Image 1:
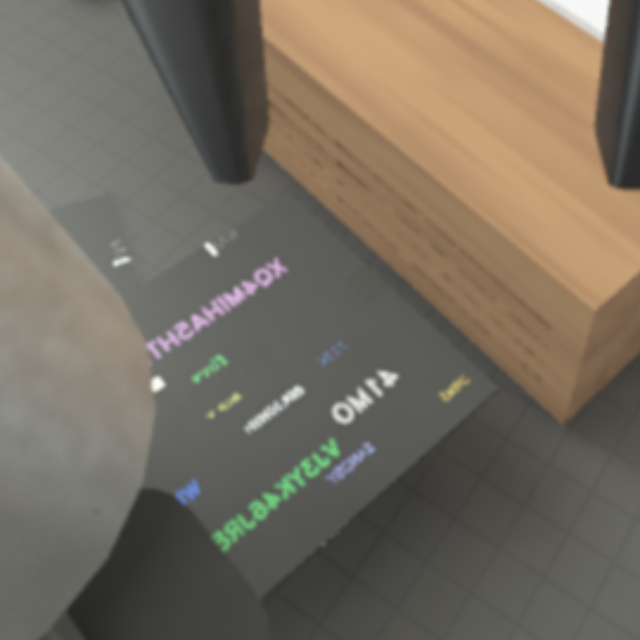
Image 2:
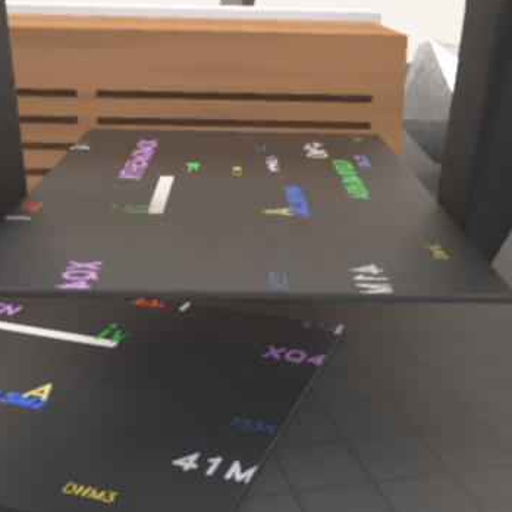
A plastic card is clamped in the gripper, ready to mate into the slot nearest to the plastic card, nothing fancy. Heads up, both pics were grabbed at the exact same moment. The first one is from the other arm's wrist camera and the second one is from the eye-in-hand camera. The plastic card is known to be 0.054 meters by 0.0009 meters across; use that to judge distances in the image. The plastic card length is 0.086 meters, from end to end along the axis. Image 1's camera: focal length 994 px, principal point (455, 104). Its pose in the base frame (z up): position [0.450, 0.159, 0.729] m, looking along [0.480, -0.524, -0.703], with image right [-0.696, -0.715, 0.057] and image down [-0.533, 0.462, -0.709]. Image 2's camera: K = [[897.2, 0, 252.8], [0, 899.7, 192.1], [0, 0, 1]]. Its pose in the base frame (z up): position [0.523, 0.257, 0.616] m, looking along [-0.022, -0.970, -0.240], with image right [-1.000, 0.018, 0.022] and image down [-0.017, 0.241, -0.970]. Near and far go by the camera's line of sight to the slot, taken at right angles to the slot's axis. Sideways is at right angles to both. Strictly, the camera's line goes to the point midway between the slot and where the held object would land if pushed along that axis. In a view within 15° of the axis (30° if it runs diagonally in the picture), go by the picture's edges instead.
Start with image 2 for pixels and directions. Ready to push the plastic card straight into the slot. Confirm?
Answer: Yes. It's lined up and straight, so guide it straight in.
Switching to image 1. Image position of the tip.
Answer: (387, 283)
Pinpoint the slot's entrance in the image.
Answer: (434, 247)
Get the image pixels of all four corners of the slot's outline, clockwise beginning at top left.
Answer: (339, 161), (545, 342), (544, 347), (339, 166)
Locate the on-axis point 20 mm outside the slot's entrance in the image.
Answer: (348, 312)
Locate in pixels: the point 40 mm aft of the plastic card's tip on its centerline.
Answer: (188, 430)
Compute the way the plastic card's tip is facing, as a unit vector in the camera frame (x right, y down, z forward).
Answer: [0.72, -0.46, 0.52]
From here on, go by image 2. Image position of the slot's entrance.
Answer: (234, 123)
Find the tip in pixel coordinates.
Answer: (234, 133)
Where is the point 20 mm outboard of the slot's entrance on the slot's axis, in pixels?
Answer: (234, 142)
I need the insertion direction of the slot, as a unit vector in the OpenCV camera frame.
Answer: [-0.02, -0.24, 0.97]
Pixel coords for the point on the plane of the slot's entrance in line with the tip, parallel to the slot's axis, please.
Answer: (234, 123)
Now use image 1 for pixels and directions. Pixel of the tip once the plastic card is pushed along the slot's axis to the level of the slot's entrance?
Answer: (434, 247)
